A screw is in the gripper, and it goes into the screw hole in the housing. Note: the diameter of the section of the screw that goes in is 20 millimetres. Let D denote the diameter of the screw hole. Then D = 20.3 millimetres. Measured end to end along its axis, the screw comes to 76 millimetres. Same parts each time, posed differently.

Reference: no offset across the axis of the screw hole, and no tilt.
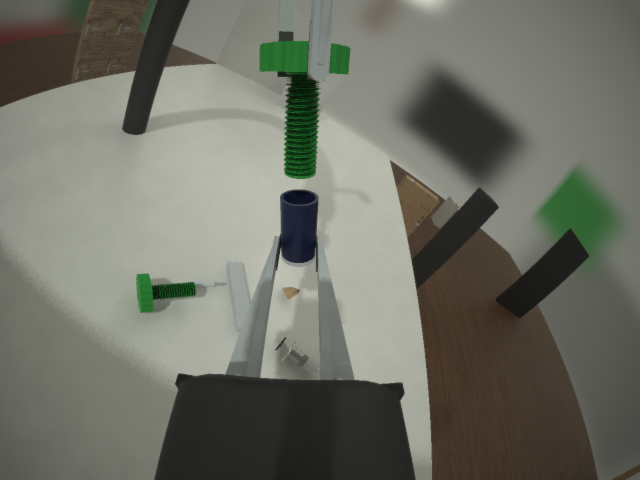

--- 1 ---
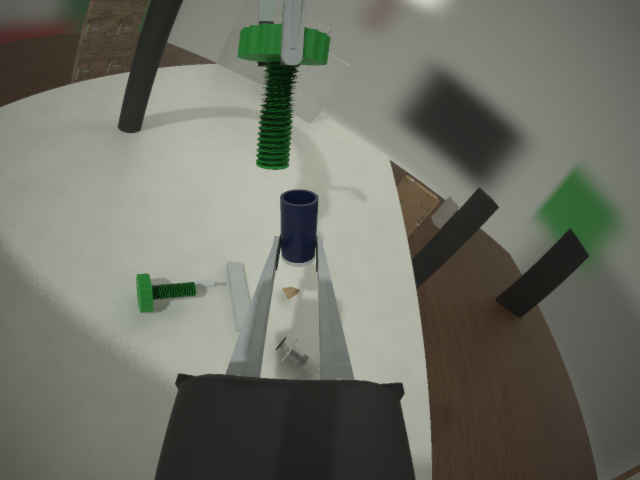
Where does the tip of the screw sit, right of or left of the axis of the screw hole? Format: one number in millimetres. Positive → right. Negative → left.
-16
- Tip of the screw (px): x=272, y=165
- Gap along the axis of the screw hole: 23 mm

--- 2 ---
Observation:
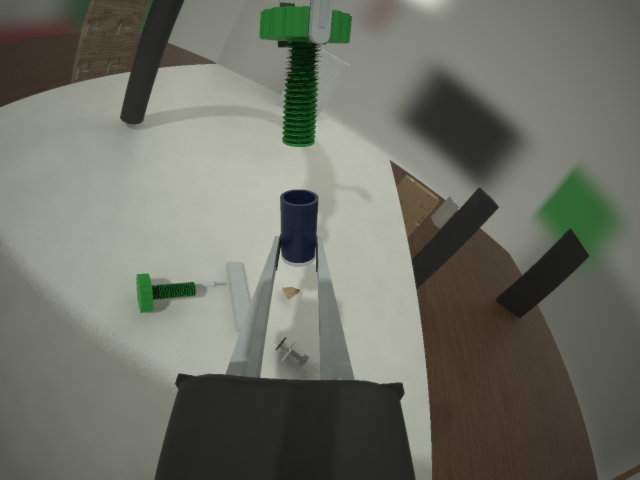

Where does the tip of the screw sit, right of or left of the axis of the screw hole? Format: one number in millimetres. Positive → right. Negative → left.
-1
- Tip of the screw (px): x=298, y=142
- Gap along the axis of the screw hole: 35 mm

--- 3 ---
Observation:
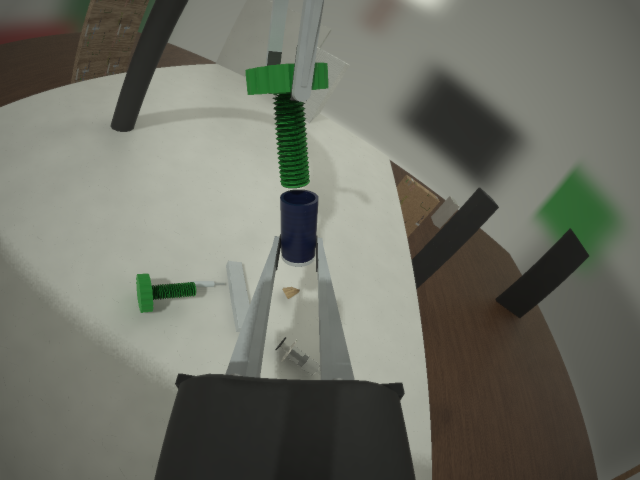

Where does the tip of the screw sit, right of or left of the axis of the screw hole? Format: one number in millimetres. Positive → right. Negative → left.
-3
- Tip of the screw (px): x=295, y=183
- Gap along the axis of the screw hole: 5 mm

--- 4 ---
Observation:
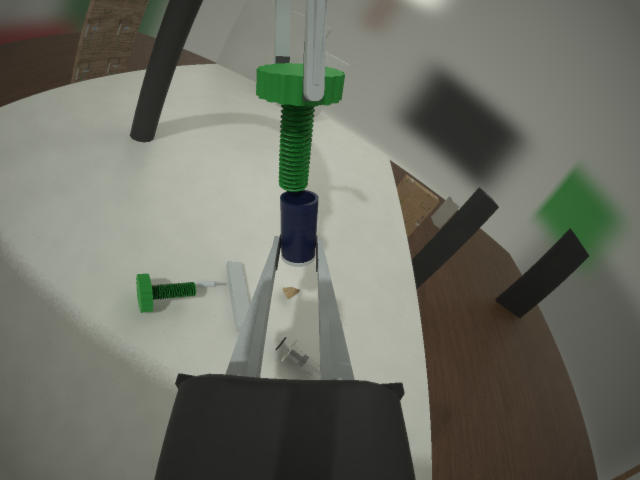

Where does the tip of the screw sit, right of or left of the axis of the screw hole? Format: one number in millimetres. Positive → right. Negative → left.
-4
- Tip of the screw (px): x=293, y=184
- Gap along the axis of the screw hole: 4 mm

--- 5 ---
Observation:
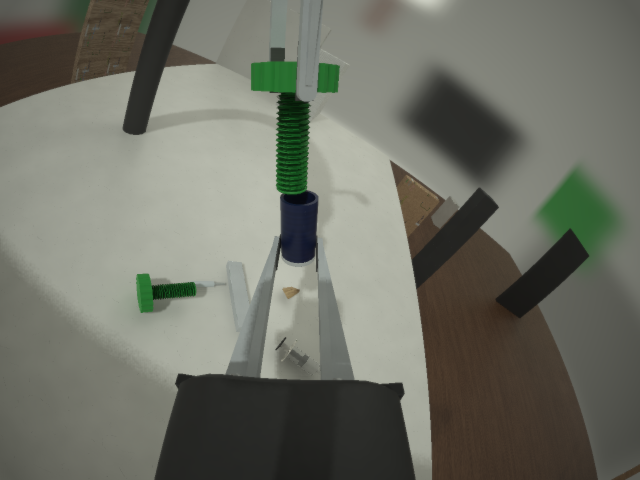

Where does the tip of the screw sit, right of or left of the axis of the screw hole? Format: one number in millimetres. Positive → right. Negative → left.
-5
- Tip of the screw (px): x=291, y=188
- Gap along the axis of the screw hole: 6 mm

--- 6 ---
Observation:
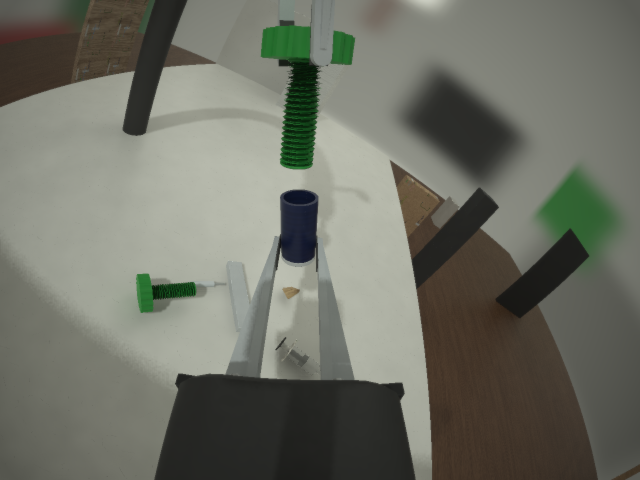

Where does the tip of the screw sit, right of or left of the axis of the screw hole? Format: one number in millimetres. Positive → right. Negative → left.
-2
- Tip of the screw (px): x=296, y=164
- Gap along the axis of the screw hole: 23 mm
